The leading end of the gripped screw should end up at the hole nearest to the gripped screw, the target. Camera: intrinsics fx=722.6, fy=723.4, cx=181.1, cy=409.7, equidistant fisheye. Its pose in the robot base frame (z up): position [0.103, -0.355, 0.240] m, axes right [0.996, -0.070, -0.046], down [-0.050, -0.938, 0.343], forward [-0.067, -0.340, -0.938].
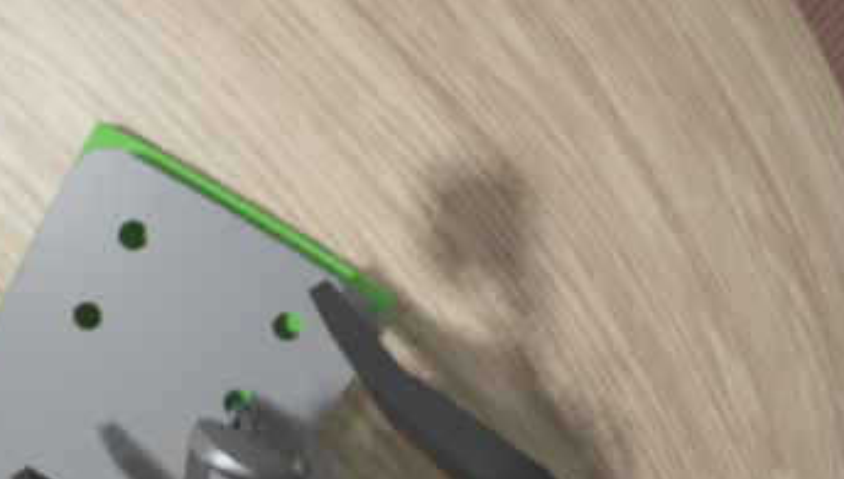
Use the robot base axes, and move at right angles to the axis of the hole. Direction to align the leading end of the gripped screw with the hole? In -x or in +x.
-x
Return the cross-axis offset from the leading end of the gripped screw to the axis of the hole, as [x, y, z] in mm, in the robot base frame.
[-2.0, 2.8, 0.0]
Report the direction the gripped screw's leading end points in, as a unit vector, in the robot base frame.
[0.01, -0.04, -1.00]
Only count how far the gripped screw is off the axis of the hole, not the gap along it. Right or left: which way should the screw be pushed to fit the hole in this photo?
It should be pushed to the left.
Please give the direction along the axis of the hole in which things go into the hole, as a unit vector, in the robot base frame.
[0.00, 0.00, -1.00]
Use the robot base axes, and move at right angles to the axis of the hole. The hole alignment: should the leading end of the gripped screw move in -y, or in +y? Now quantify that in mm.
+y, 3 mm
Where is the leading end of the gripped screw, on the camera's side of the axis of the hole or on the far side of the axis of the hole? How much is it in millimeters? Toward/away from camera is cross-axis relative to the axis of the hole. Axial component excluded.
Far side, 3 mm
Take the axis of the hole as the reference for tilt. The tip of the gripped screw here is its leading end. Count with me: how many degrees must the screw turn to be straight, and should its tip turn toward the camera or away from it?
2 degrees, toward the camera.
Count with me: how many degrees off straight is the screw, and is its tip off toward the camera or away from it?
2 degrees, away from the camera.
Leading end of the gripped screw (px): (245, 413)
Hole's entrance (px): (237, 402)
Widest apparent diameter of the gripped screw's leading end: 26 px
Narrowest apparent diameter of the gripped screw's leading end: 25 px
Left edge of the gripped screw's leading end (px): (232, 414)
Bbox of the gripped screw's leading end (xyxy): [232, 401, 258, 426]
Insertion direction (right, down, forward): [0.05, -0.34, 0.94]
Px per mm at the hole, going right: 3.4
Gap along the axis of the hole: 2 mm
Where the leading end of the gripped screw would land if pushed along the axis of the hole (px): (244, 411)
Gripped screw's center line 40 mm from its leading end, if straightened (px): (251, 471)
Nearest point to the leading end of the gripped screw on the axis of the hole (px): (238, 405)
